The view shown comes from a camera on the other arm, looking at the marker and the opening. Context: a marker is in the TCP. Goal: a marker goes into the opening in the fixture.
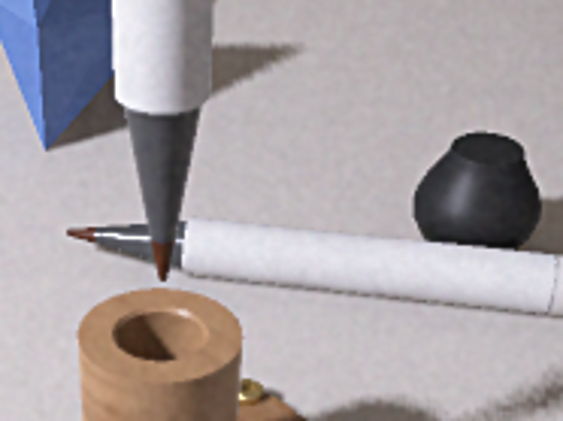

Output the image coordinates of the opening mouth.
(160, 333)
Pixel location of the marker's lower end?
(162, 279)
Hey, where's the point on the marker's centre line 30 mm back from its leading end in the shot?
(162, 84)
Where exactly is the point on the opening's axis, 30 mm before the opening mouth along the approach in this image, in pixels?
(160, 156)
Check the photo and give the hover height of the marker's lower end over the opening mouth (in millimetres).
11.5 mm
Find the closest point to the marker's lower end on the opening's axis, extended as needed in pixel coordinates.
(160, 270)
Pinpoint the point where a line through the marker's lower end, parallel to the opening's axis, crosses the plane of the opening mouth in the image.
(162, 342)
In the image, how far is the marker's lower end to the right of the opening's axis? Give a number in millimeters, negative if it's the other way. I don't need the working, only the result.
0.4
